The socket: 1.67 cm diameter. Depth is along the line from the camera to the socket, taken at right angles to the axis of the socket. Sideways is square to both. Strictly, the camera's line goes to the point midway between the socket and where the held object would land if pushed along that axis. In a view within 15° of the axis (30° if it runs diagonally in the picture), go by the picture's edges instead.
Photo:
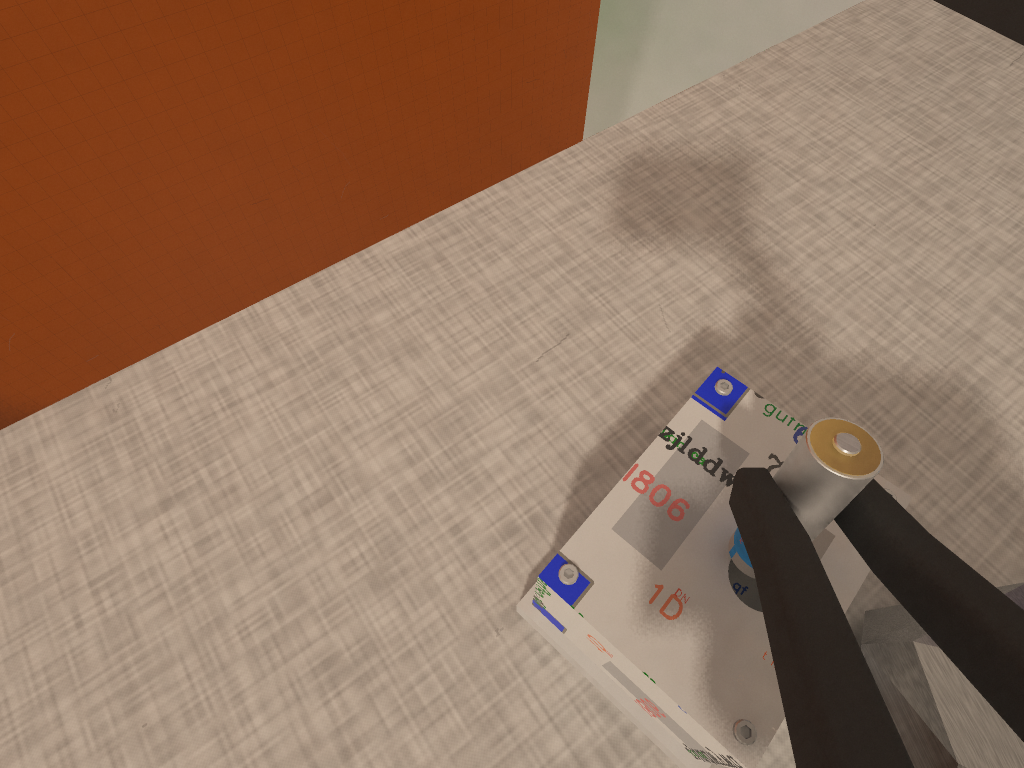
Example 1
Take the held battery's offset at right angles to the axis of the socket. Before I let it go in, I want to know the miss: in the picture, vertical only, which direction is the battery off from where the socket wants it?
Up
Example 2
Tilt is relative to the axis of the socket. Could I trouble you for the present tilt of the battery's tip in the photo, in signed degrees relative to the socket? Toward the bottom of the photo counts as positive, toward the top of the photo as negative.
+8°
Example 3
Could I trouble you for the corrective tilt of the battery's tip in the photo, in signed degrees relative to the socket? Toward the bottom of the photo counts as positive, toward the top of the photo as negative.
-8°
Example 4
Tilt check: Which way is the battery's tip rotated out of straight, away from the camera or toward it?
The tip is rotated 5° toward the camera.
